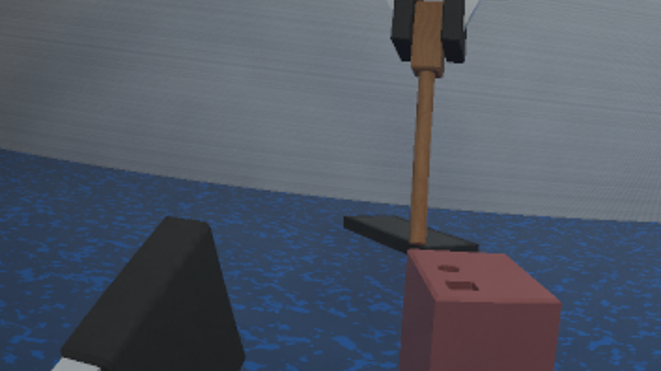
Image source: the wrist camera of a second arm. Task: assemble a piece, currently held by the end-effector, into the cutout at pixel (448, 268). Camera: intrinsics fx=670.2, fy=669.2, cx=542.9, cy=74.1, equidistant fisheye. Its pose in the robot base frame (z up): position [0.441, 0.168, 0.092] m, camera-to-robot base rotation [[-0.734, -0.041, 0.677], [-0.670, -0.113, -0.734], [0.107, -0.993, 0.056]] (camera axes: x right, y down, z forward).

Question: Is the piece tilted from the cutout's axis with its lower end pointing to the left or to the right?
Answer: Right

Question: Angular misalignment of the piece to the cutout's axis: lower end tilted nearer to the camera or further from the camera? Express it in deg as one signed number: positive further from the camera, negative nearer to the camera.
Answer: -16

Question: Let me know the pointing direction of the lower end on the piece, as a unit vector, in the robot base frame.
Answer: [-0.25, 0.14, -0.96]

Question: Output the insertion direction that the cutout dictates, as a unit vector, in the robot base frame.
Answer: [0.00, 0.00, -1.00]

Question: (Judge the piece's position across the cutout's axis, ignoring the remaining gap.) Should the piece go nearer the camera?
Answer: Yes

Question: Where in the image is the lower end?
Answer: [417, 244]

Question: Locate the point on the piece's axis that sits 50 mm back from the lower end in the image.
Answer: [425, 99]

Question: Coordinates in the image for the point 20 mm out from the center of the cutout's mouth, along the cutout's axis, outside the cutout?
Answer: [454, 203]

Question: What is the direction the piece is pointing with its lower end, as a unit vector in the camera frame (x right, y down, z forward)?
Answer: [-0.01, 0.95, -0.32]

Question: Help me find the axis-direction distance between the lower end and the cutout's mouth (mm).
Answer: 1.5 mm

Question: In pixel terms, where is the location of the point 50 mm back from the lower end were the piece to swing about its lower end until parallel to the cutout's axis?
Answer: [432, 94]

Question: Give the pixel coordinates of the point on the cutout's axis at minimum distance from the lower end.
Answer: [449, 263]

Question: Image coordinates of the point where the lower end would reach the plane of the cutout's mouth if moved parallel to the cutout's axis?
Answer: [416, 248]
